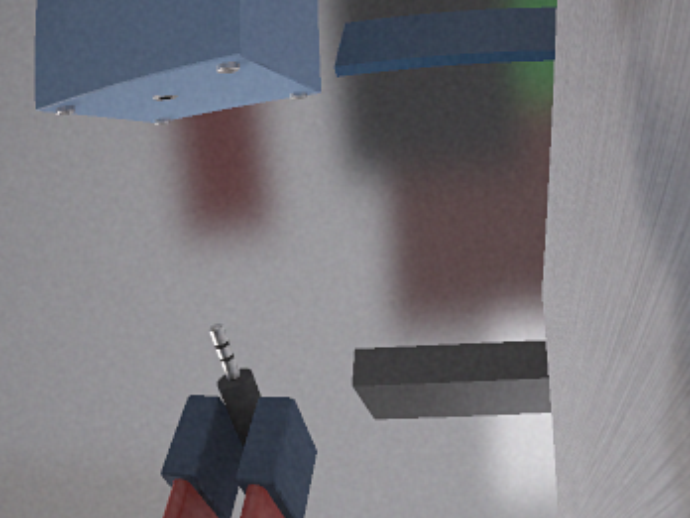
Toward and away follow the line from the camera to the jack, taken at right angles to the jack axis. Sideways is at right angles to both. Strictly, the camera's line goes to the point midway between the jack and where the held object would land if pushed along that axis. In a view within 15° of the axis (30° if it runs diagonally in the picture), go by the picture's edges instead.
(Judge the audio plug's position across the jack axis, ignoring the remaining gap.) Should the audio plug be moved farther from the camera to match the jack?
Yes

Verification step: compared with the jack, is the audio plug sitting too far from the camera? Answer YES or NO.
NO

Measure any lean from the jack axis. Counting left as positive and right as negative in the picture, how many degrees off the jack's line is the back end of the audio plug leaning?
-10.5°

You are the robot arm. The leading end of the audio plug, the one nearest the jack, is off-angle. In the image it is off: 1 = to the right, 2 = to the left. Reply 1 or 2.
2

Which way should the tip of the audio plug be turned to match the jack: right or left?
Right

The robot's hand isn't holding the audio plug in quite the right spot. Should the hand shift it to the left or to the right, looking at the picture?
It should shift it to the left.

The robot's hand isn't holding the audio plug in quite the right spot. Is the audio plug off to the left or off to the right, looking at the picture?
It's off to the right.
